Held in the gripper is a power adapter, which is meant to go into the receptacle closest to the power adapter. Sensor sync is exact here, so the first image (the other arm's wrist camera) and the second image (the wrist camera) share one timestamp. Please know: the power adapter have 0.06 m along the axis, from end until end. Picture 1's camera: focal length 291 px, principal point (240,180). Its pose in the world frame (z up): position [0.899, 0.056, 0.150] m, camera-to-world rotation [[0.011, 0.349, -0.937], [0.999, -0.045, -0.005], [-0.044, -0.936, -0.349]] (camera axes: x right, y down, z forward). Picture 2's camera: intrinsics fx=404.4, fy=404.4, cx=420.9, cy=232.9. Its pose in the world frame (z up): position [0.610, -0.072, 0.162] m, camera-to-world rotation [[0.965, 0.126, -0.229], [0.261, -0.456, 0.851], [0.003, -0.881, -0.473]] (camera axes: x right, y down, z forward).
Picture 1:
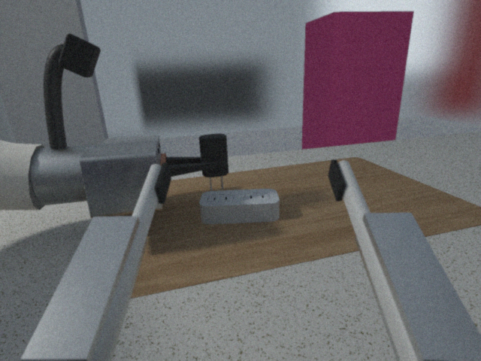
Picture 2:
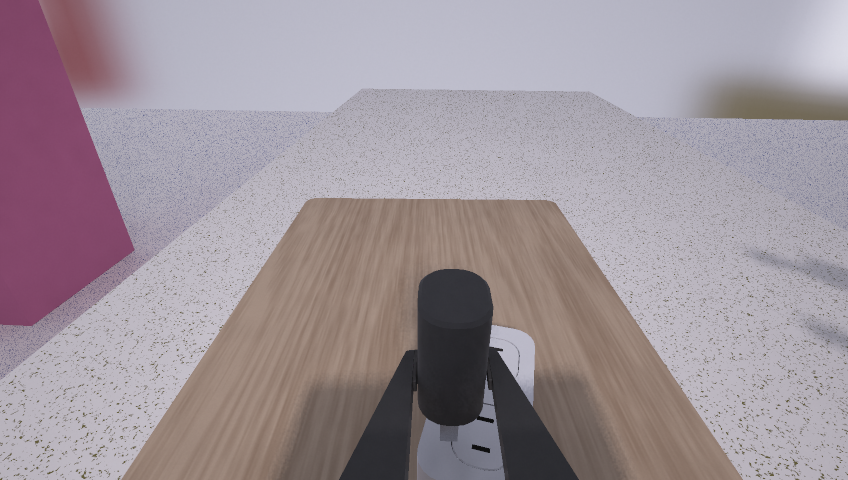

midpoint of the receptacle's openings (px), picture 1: (220,198)
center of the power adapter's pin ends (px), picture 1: (216,188)
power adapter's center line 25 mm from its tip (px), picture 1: (215,167)
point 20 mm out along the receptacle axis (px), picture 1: (219,181)
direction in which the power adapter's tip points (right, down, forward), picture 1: [0.04, 0.94, 0.35]
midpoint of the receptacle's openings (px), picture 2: (483,433)
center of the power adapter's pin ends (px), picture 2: (448,424)
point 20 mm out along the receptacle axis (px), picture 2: (487,397)
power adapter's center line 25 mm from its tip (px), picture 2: (450,376)
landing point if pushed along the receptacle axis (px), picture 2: (447,435)
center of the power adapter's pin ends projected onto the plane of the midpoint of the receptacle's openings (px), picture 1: (217,194)
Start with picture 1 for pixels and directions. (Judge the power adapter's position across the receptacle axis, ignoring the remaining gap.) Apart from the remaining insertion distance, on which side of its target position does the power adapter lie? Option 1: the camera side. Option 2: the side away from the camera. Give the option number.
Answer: 2
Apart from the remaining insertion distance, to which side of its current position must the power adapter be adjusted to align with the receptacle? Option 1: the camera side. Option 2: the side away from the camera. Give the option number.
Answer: 1
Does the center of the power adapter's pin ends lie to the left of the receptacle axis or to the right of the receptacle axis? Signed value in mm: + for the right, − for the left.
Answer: -3
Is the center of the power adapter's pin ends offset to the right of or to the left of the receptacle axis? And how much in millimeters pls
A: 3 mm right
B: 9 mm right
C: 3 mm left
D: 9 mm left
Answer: C
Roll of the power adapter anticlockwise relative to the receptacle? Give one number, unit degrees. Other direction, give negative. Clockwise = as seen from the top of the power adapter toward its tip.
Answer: 13
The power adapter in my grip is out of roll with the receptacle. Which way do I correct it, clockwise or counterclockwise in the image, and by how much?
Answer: Clockwise, by 13°.
